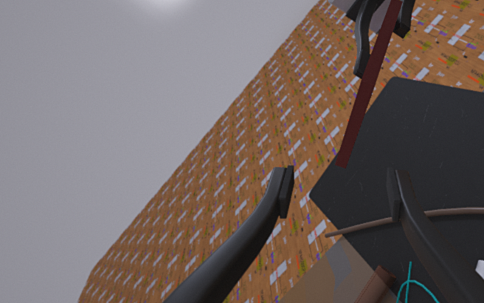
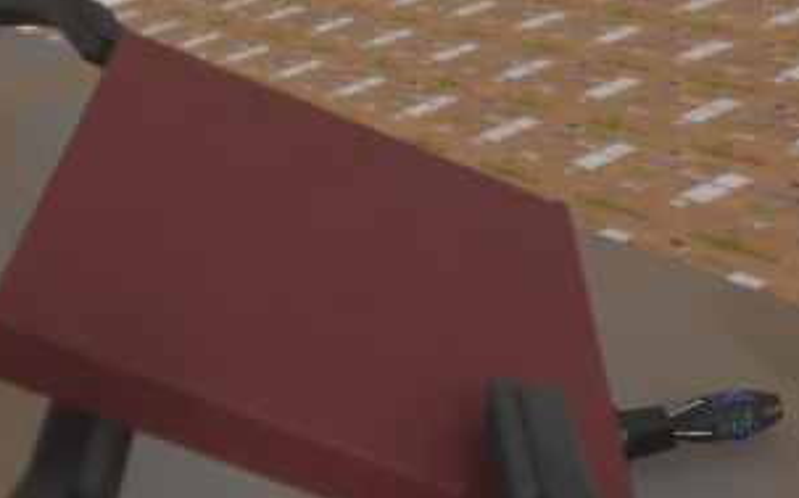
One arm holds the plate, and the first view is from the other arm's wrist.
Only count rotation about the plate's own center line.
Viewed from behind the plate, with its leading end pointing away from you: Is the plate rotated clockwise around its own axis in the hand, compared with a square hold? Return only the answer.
yes
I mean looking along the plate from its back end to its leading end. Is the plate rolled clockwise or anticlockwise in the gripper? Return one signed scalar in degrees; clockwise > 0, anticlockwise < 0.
+21
